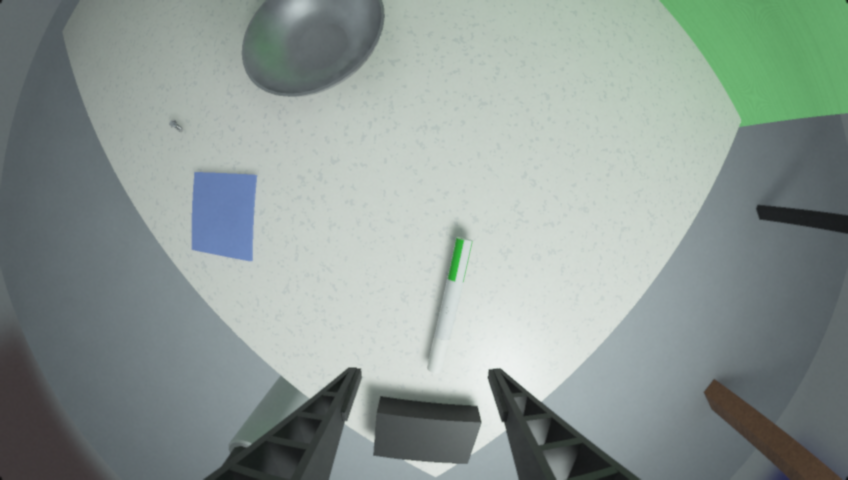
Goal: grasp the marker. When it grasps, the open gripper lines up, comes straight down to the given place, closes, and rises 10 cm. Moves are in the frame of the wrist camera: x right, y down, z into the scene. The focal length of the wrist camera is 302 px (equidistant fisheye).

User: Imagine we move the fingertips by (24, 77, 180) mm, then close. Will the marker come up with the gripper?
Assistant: Yes.

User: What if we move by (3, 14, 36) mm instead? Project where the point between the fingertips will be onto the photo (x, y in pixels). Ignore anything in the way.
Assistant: (429, 368)

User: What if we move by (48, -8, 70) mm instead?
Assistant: (497, 314)

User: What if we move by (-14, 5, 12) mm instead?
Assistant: (394, 374)

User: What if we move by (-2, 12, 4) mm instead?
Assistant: (420, 394)

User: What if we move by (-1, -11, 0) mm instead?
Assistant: (422, 350)

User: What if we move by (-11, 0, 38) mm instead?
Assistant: (403, 344)

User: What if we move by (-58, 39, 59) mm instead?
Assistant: (335, 384)

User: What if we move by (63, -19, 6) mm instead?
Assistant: (563, 322)
